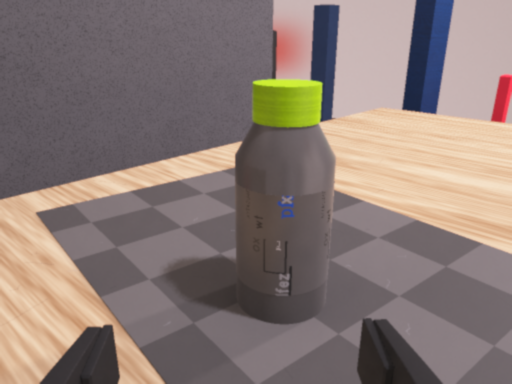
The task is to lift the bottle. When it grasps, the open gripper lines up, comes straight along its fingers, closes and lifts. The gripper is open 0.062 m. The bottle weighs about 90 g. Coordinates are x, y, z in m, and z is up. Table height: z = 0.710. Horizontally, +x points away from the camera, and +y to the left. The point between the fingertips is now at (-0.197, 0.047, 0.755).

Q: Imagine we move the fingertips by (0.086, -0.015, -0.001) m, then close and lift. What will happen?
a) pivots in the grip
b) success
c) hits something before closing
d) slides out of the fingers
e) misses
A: b
